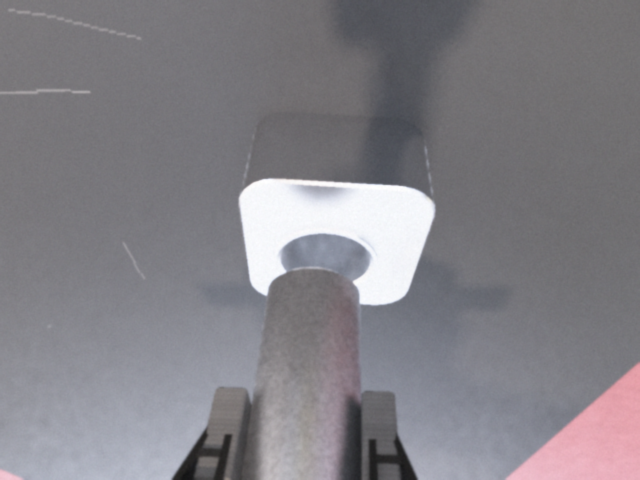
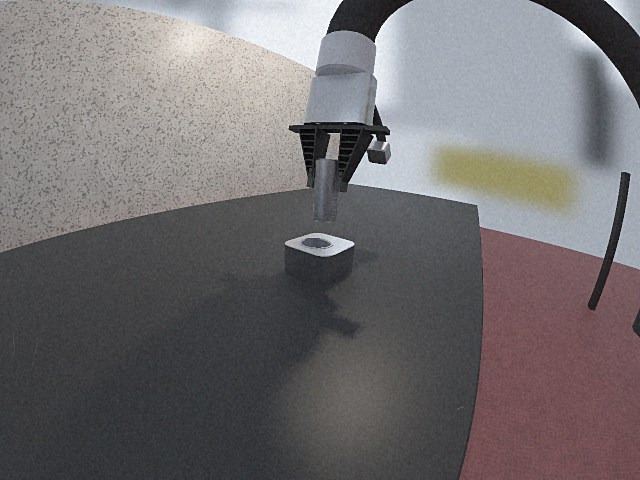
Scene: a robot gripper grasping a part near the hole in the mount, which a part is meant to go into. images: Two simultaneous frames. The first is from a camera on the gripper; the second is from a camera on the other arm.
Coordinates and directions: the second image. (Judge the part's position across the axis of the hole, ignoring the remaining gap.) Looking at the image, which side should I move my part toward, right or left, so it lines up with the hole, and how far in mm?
Left, 7.5 mm
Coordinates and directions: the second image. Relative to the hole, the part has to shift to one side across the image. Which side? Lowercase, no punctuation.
left
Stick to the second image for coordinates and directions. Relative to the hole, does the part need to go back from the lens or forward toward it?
Forward toward the lens, 15.8 mm.
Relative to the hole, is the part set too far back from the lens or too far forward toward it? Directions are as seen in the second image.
Too far back from the lens, 15.8 mm.
